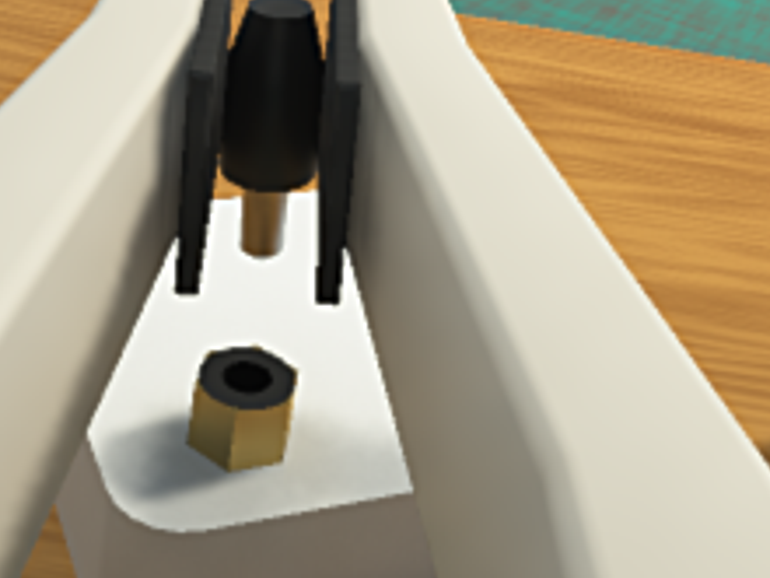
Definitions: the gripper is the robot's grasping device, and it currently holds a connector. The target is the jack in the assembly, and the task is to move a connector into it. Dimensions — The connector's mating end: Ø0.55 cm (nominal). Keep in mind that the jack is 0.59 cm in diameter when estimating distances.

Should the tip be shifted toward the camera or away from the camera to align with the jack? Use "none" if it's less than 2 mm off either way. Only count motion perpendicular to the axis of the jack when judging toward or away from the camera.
Toward

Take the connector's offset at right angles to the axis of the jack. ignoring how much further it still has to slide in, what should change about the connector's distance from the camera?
make it closer

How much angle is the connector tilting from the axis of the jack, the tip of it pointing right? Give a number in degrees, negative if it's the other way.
3

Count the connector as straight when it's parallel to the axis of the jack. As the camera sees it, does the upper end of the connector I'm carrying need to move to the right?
Yes
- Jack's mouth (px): (247, 377)
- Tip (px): (260, 251)
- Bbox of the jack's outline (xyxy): [221, 361, 272, 394]
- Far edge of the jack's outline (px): (249, 361)
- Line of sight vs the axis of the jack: 54°
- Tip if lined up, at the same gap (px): (258, 294)
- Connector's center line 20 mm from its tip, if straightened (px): (281, 99)
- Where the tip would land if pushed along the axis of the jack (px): (250, 330)
